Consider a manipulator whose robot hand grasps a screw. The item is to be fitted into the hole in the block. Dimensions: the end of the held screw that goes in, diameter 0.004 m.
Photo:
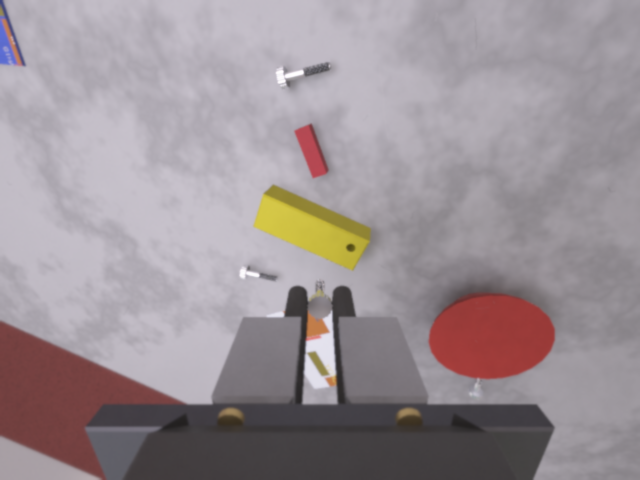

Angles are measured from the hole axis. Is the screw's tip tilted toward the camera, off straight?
No.
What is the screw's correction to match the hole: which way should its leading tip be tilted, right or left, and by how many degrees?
Right, 7 degrees
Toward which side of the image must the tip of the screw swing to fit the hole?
Right
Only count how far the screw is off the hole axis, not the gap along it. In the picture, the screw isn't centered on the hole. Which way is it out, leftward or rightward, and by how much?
Leftward, 10.8 mm
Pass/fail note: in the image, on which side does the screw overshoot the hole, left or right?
Left
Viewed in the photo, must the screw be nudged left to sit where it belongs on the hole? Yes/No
No
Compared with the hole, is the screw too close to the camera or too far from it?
Too far
